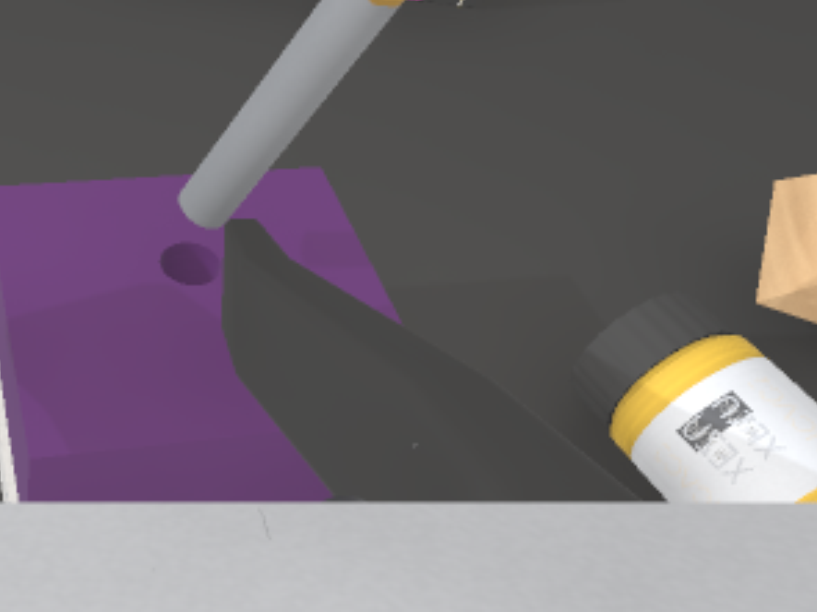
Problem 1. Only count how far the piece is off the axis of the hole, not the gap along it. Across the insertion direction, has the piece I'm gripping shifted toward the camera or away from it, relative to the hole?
It has shifted away from the camera.

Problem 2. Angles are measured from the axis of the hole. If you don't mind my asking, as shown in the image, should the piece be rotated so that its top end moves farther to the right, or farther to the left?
Its top end should move 21° farther to the left.

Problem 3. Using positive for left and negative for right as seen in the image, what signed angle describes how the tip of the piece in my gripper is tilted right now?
21°

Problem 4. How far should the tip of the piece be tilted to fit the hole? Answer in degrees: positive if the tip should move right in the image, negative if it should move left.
+21°

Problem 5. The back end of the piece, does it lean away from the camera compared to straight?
No

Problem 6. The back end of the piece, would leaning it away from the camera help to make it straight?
Yes
